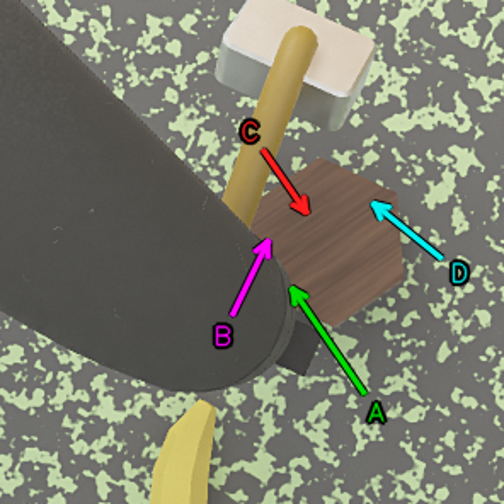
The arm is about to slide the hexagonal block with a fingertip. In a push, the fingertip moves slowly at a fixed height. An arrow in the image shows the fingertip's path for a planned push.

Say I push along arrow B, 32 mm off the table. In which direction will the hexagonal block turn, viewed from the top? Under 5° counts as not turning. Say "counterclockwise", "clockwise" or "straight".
clockwise
